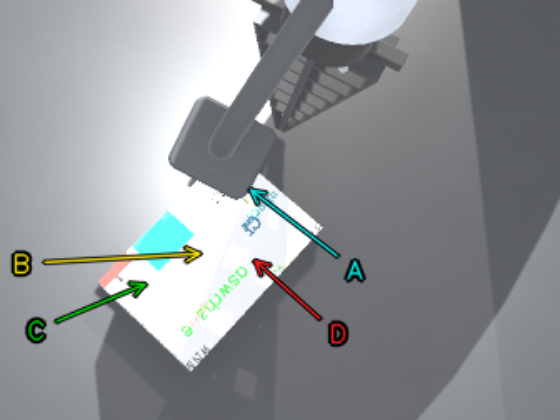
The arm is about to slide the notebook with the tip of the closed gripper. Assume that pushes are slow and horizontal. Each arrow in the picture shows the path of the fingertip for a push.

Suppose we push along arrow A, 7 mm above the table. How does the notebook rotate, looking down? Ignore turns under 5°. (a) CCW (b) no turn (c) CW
a
